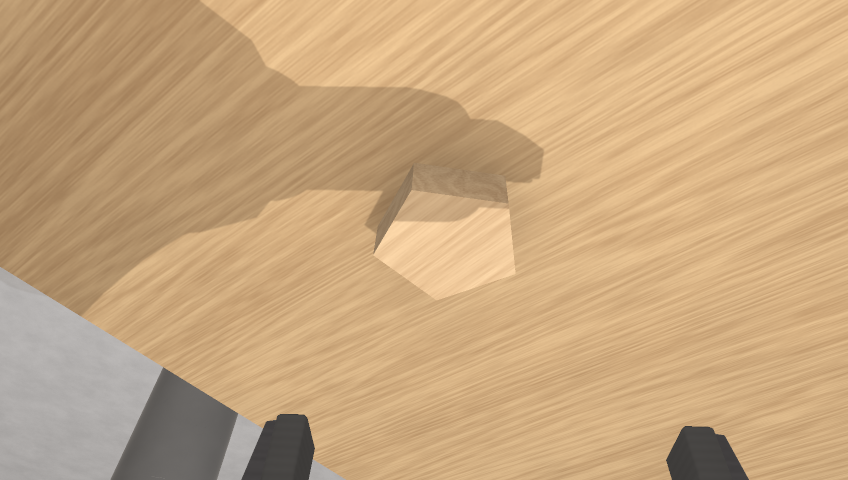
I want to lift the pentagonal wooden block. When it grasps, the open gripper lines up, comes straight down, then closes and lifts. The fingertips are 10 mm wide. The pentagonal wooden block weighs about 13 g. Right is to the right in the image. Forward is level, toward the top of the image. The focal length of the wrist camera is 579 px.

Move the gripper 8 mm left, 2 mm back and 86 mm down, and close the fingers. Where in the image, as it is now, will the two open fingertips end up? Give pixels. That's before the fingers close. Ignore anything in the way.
(337, 191) and (565, 195)

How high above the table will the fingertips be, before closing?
6 mm

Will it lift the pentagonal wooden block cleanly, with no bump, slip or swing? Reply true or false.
true

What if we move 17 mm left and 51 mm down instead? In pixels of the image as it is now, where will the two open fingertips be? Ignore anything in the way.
(283, 260) and (552, 266)
